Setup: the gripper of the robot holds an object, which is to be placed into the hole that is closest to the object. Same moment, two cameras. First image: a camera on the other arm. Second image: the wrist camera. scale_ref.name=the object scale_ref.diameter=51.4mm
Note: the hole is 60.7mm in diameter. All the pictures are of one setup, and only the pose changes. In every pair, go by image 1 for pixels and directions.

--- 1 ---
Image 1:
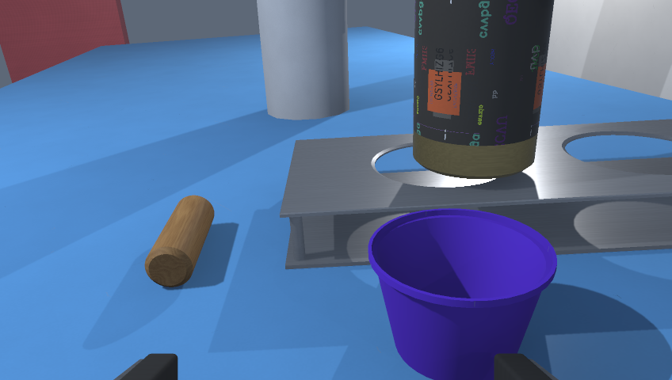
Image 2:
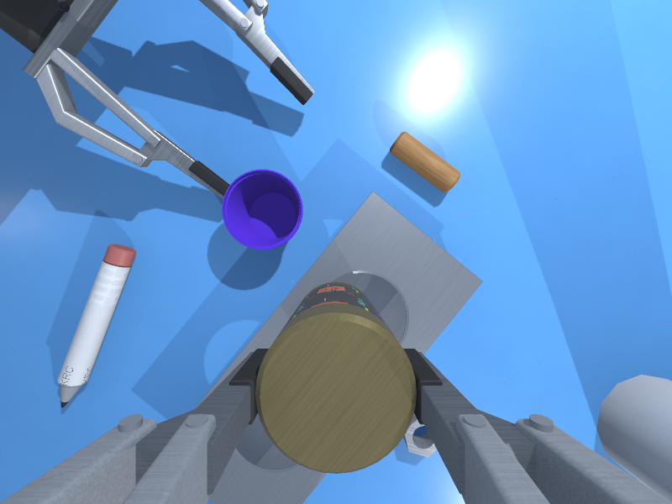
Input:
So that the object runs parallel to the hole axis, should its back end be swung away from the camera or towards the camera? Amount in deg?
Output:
Away, 0.6°

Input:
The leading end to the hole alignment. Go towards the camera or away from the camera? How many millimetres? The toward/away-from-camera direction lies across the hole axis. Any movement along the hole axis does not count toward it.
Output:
Away, 10 mm

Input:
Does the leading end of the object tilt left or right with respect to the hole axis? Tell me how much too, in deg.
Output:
Left, 0.5°
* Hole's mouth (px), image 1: (439, 161)
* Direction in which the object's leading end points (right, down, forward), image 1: [0.05, 0.92, 0.40]

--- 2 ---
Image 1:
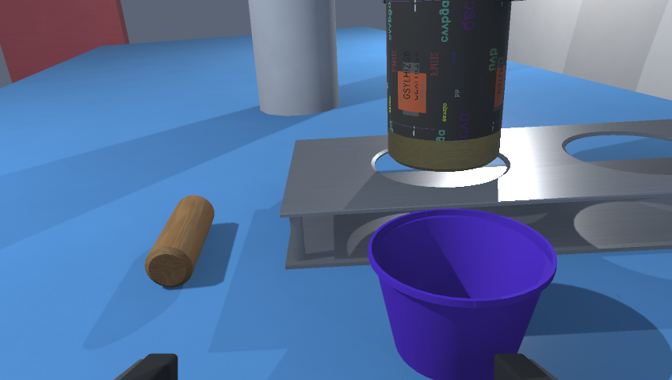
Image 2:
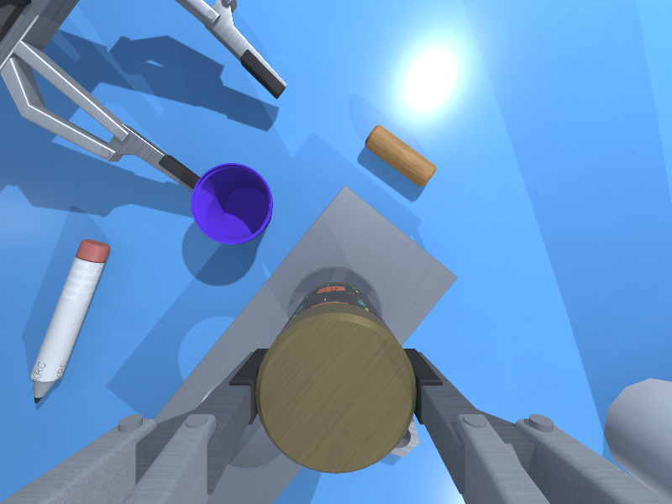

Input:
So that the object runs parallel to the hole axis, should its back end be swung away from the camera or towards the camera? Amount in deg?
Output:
0.0°

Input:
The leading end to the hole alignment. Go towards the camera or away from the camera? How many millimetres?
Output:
Towards, 4 mm

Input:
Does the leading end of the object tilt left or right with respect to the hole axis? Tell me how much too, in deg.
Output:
0.0°
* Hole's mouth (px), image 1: (439, 161)
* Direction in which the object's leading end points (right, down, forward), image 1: [0.05, 0.92, 0.39]
